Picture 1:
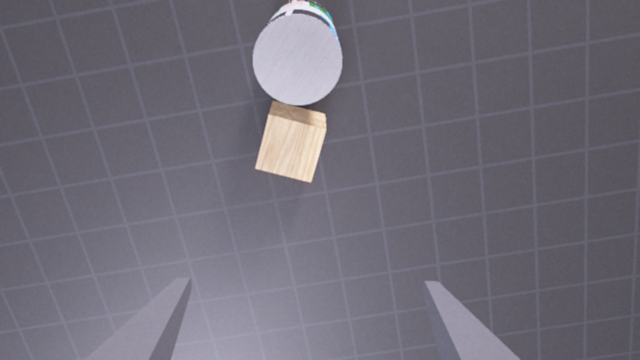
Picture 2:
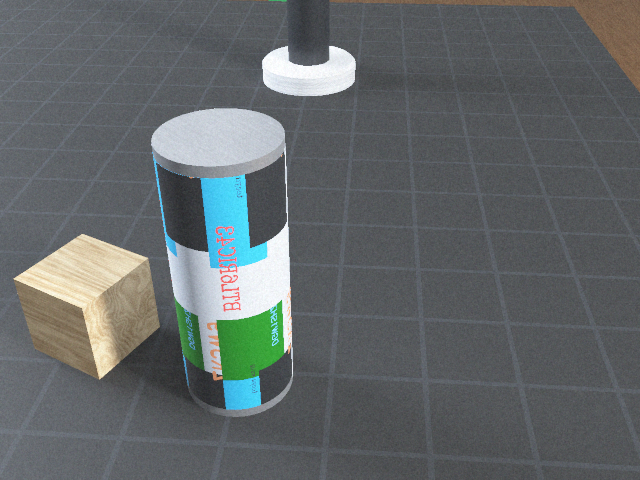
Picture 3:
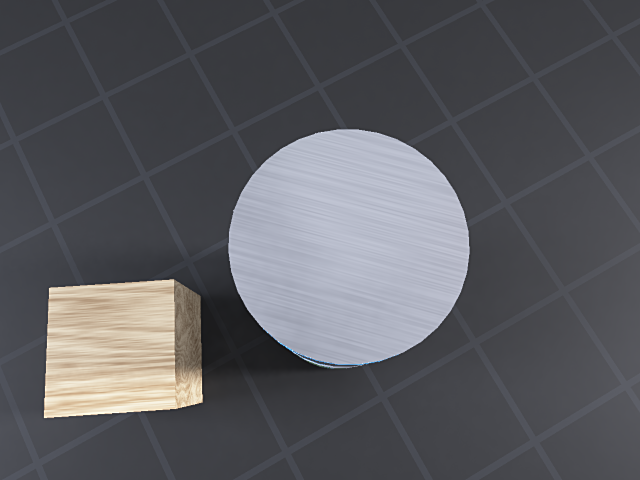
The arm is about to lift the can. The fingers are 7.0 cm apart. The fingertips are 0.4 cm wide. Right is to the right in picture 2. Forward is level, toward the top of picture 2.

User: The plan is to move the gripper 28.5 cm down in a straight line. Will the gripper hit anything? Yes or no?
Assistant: No
